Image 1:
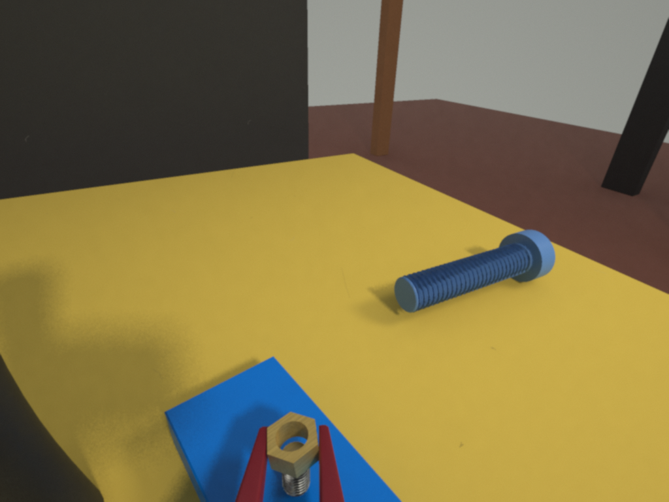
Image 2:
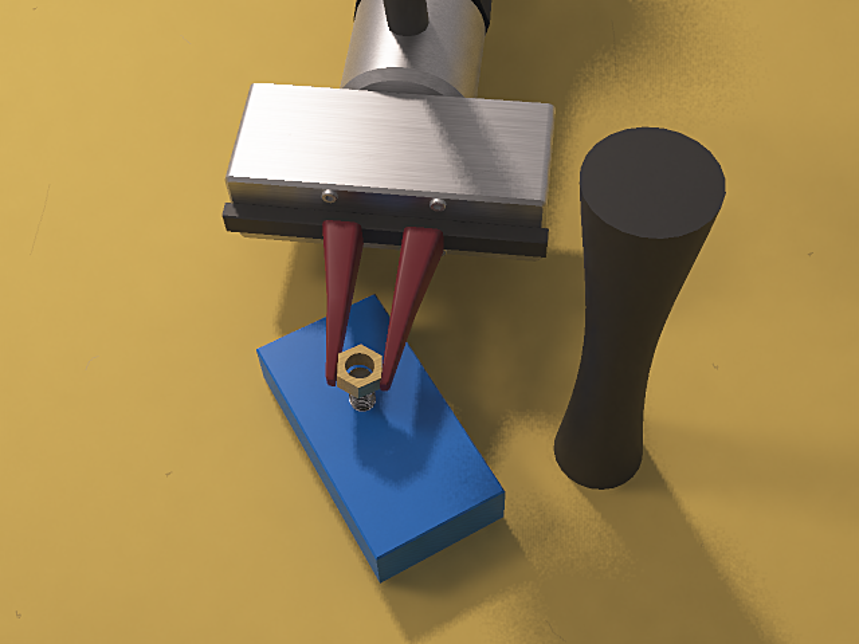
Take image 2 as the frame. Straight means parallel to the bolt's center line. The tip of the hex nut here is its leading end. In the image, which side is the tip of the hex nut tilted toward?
Left
